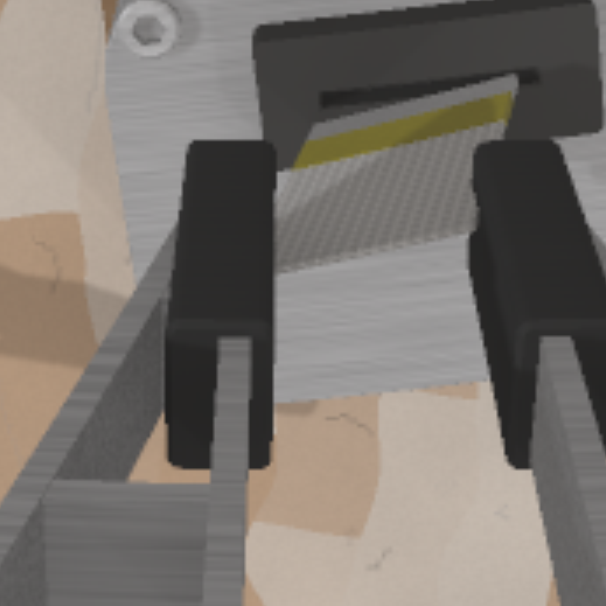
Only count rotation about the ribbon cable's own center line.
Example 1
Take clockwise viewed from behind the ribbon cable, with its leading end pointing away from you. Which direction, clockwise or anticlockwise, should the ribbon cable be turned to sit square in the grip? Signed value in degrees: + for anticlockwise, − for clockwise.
-21
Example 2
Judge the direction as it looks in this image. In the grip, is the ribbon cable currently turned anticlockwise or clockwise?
Anticlockwise
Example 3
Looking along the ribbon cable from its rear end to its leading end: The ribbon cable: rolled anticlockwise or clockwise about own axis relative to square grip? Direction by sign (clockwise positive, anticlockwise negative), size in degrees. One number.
-21
